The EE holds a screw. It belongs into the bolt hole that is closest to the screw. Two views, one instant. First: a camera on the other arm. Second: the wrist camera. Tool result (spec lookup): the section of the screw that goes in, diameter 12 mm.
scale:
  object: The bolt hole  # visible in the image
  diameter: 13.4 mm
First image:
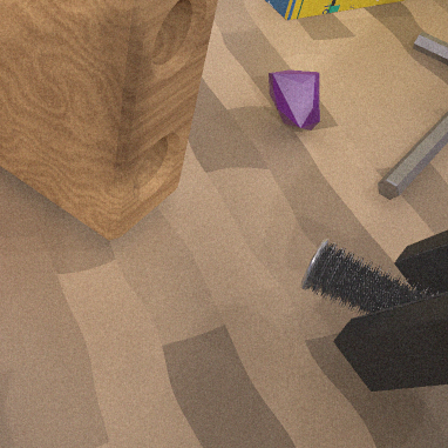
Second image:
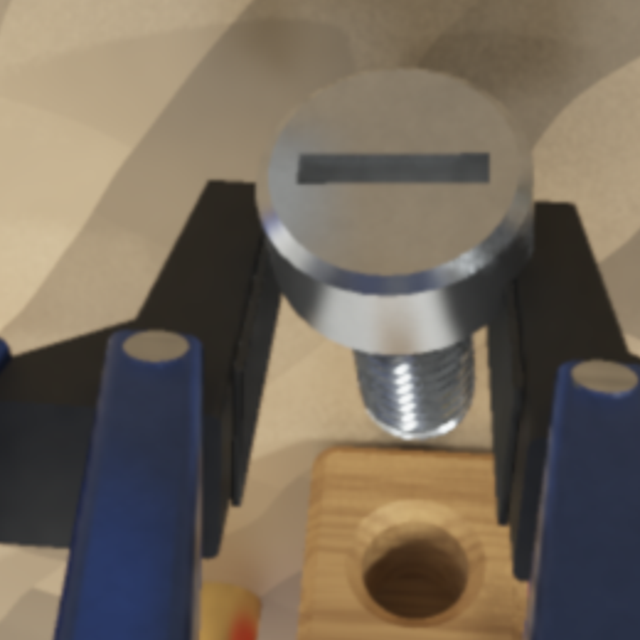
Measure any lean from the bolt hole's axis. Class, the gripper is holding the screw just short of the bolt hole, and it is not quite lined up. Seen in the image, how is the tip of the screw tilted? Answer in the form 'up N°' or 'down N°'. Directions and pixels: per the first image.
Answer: down 5°
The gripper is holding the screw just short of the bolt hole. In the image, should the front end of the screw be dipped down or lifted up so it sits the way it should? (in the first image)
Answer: up
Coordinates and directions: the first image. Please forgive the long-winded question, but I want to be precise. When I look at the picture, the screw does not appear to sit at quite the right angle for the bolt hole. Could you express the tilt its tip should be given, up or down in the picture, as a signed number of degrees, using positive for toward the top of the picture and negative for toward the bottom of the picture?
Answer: +5°
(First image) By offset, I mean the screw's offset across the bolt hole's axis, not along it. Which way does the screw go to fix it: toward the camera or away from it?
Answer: Toward the camera, 0.8 mm.
